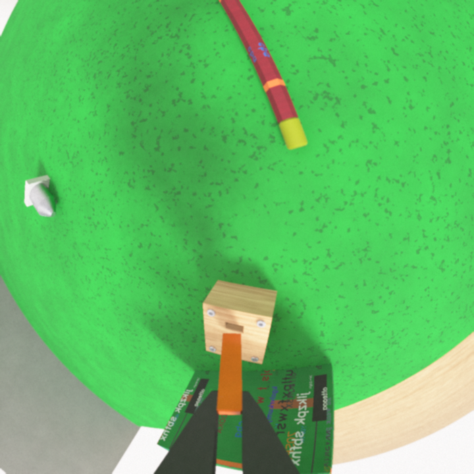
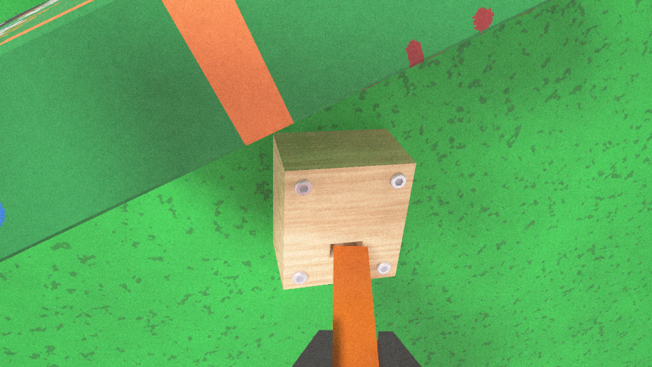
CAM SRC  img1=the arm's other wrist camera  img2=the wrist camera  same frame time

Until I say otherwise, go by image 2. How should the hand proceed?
Tilt the grasped peg's tail end 14° to the right and 5° away from the viewer, pivoting on its leading end. Roll it 3° clockwise, as seen from its tail end. Move the grasped peg 0.0010 m to the left and 0.0028 m away from the viewer. Then guide it straight in.
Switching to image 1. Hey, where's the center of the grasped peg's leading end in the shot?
(232, 335)
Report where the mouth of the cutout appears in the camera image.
(233, 327)
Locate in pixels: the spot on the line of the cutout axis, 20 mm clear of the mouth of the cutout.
(224, 351)
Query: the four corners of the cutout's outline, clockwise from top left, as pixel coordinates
(225, 322), (243, 326), (242, 332), (225, 328)
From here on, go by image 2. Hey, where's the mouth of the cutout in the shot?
(346, 250)
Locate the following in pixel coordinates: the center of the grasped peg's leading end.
(350, 251)
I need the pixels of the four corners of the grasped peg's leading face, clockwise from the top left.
(336, 246), (365, 246), (364, 256), (335, 255)
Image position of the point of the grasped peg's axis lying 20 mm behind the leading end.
(352, 295)
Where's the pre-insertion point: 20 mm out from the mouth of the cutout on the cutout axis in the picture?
(364, 292)
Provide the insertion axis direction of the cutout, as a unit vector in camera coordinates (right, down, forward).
[-0.23, -0.51, 0.83]
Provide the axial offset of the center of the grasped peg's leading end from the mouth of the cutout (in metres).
0.0040
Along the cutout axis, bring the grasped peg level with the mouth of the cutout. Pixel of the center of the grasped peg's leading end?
(347, 243)
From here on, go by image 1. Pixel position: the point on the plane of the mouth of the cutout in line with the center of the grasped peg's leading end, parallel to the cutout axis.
(233, 330)
